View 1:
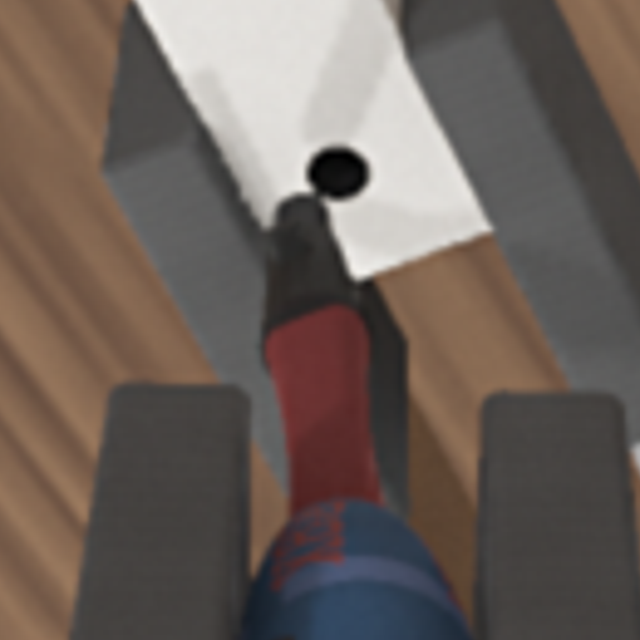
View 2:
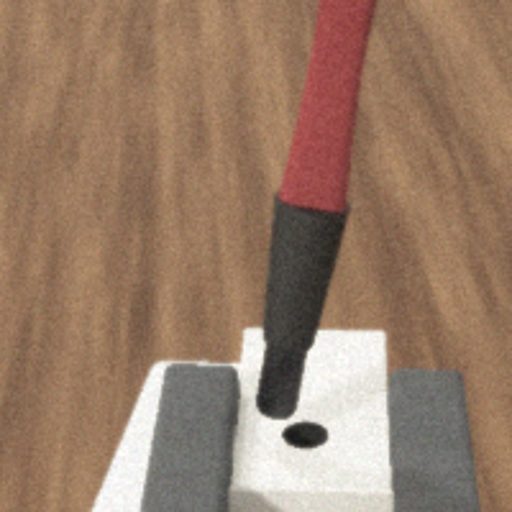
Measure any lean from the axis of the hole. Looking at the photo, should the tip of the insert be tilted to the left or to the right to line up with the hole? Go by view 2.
To the right.
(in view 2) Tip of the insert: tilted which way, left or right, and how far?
8° to the left
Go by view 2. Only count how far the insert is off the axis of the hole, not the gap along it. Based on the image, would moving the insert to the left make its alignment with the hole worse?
Yes
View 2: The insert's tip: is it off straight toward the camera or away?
Toward, by 8°.
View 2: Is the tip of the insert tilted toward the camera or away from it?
toward
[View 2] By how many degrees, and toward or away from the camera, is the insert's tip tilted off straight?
8 degrees, toward the camera.
